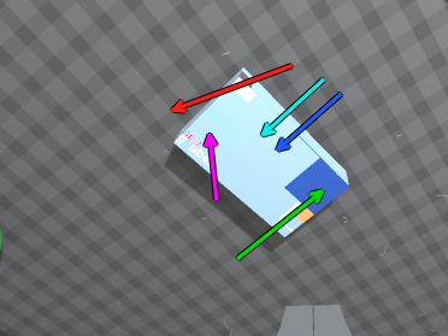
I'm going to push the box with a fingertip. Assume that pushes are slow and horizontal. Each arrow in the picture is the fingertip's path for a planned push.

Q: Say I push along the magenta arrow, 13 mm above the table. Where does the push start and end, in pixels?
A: From (216, 199) to (209, 135)

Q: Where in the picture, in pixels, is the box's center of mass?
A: (265, 158)

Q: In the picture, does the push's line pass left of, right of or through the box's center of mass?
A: Left of it

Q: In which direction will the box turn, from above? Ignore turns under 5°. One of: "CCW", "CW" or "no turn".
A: CW
